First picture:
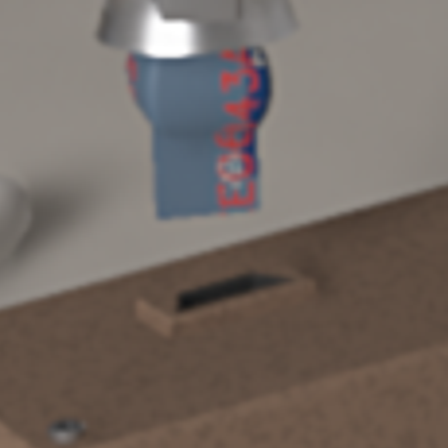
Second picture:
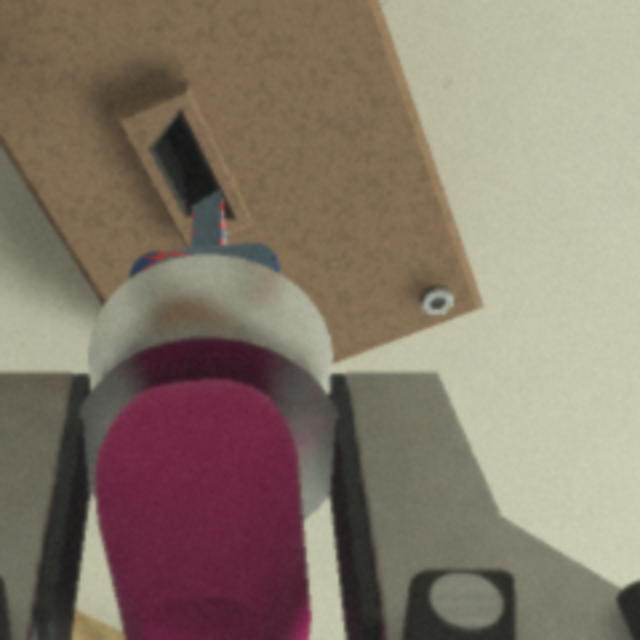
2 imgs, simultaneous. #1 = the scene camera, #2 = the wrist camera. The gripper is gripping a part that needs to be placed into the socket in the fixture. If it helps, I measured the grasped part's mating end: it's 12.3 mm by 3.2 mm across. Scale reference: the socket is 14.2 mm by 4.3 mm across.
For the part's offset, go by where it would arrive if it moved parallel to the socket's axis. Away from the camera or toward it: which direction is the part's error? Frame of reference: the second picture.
Away from the camera.
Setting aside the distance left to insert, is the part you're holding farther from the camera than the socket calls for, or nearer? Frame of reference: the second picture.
Farther
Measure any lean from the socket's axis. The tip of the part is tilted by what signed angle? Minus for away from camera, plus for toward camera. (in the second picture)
-3.2°
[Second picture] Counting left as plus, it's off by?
-1.6 mm
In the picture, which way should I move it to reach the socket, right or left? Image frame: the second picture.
left
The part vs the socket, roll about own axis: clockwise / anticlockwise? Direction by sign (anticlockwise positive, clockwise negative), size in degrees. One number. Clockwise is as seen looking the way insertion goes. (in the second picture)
-17.2
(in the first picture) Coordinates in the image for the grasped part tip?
[205, 212]
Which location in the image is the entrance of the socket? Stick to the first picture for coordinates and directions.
[225, 289]
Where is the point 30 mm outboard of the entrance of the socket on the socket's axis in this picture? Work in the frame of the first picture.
[204, 51]
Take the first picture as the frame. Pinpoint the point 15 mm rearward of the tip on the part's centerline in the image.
[199, 88]
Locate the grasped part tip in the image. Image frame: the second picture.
[211, 239]
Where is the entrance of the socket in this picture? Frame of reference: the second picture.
[188, 174]
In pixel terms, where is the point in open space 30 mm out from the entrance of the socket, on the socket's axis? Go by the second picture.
[210, 340]
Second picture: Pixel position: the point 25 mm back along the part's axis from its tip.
[210, 385]
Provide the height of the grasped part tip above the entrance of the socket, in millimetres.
10.8 mm
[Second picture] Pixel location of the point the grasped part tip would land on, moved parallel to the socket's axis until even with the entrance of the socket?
[203, 186]
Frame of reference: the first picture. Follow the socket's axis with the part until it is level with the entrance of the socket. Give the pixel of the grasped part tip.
[212, 296]
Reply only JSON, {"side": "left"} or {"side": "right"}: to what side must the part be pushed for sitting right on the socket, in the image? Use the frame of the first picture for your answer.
{"side": "right"}
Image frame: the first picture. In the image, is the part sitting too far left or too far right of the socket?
Left
